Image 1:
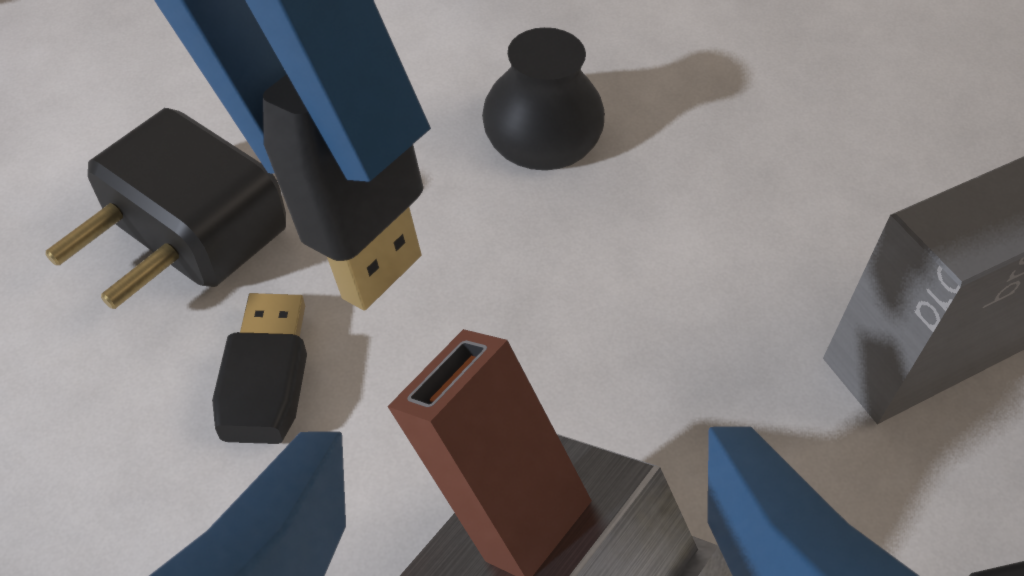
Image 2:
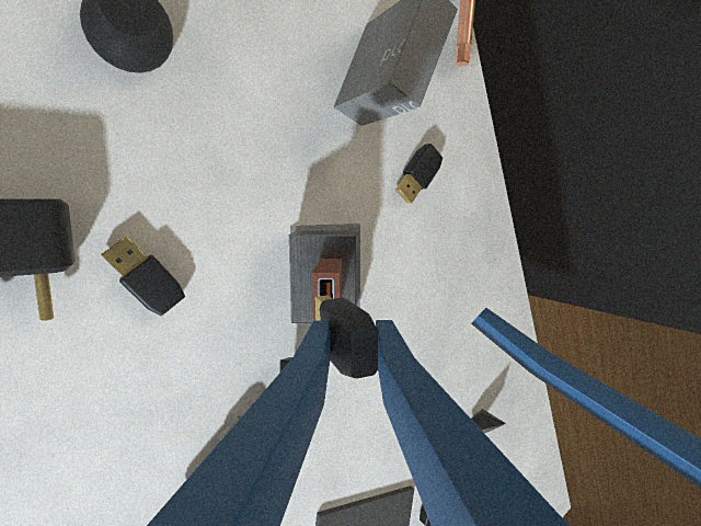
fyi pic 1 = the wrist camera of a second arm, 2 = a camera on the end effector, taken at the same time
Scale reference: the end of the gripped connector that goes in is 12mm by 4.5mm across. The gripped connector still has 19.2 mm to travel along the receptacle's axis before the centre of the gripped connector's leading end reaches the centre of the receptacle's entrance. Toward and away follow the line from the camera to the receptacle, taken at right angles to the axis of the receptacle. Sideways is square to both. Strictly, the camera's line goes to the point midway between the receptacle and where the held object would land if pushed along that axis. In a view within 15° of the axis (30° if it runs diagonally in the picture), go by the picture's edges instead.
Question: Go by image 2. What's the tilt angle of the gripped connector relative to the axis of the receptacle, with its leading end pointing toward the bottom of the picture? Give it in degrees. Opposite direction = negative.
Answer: -1

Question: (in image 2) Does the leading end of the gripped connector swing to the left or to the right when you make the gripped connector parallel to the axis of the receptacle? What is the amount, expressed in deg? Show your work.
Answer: Leading end at (322, 313)
30 mm back along its center line: (358, 346)
If it were straight, that would be at (313, 348)
The difference has a component of 44.3 px to the right
At about 4.0 px/mm, that's 44.3 / 4.0 = 11.1 mm
Its rear end leans asin(11.1 / 30) = 22° that way, so its leading end points to the left
Final answer: Right, 22°

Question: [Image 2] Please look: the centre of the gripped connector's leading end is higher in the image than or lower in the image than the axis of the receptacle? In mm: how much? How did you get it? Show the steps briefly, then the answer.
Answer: Leading end at (322, 313), receptacle at (326, 296)
Gap along the axis ≈ 19.2 mm
Pushed straight in, it lands at (325, 299)
Its miss has a component of 3.2 px toward the bottom of the picture
Scale that way ≈ 2.64 px/mm
Offset = 3.2 / 2.64 = 1.2 mm
Final answer: Lower, 1.2 mm
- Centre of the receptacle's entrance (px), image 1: (447, 372)
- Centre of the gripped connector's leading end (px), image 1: (382, 277)
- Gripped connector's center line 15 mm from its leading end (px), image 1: (358, 198)
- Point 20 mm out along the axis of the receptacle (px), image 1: (386, 267)
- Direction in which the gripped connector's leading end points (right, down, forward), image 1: [0.11, 0.66, 0.75]
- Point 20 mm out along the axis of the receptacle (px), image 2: (322, 310)
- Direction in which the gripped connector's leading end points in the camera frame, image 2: [-0.36, -0.16, 0.92]
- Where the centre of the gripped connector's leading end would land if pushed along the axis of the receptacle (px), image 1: (441, 378)

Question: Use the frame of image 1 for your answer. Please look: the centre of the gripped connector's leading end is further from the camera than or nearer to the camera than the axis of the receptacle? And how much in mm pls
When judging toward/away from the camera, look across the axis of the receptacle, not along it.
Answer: Nearer, 0.4 mm

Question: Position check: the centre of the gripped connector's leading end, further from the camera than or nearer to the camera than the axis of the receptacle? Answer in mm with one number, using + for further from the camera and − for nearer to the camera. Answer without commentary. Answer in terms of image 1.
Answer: -0.4
